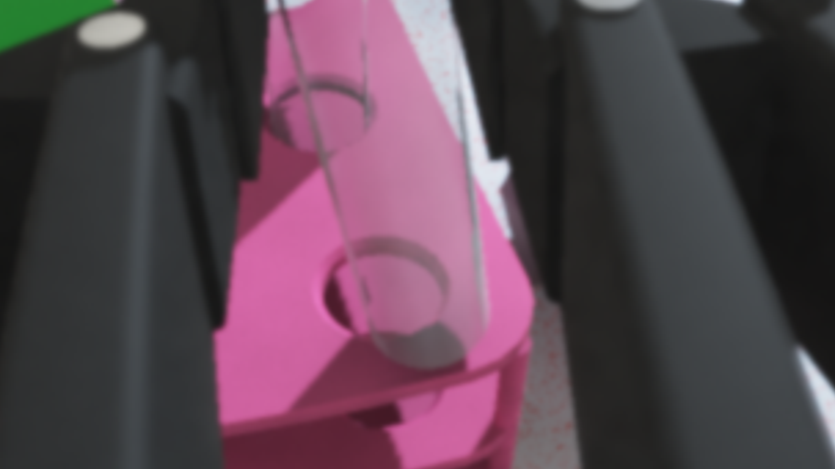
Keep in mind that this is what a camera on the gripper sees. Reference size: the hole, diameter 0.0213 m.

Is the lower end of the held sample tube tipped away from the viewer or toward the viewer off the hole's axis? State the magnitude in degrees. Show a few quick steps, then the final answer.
If it were straight, the held sample tube would be seen about 36° from end-on
It's seen about 29° from end-on
Its top leans 36 - 29 = 7° toward the viewer, so its lower end points away from the viewer
Answer: 7° away
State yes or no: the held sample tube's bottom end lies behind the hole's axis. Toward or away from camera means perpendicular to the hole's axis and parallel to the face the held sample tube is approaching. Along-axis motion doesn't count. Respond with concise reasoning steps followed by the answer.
Lower end at (428, 318), hole at (381, 286)
Gap along the axis ≈ 3.0 mm
Pushed straight in, it lands at (428, 328)
Its miss has a component of 41.0 px toward the viewer
Scale that way ≈ 4.53 px/mm
Offset = 41.0 / 4.53 = 9.1 mm
Answer: No
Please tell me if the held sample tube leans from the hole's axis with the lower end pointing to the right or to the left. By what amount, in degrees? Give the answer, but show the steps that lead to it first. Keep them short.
Lower end at (428, 318)
50 mm back along its center line: (393, 142)
If it were straight, that would be at (435, 107)
The difference has a component of 41.6 px to the left
At about 7.41 px/mm, that's 41.6 / 7.41 = 5.6 mm
Its top leans asin(5.6 / 50) = 6° that way, so its lower end points to the right
Answer: 6° right
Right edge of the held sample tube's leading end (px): (483, 315)
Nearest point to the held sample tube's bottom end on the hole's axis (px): (381, 276)
